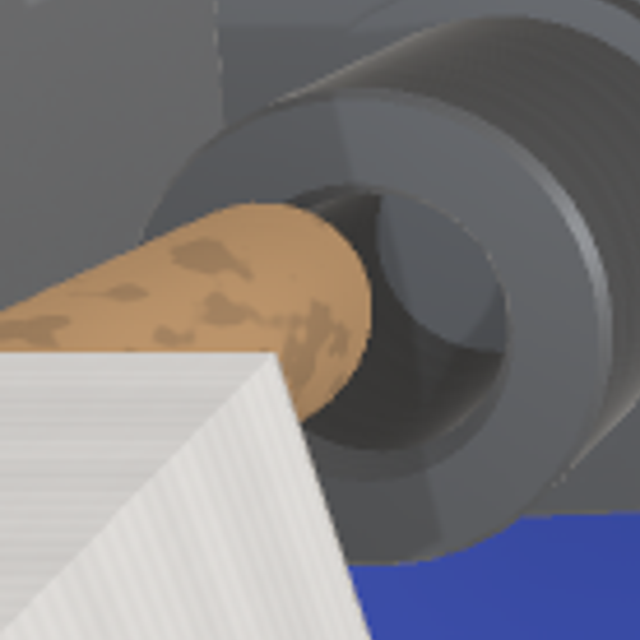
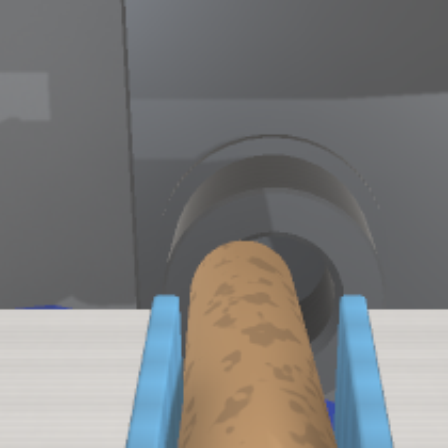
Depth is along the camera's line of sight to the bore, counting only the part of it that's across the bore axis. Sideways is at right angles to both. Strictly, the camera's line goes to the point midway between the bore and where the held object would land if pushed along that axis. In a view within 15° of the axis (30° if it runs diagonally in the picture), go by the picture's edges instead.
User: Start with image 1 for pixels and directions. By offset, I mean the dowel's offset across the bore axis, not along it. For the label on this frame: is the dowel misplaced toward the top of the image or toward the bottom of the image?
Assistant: Top
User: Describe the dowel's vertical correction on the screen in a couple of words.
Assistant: Move it down
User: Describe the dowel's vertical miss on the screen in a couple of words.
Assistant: Too far up
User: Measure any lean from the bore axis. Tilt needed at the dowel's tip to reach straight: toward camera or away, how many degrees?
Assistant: Toward, 6°
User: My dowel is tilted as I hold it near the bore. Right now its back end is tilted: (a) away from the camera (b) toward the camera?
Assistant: b
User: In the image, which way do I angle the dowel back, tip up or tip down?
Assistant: Tip up
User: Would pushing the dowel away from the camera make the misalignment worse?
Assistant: Yes
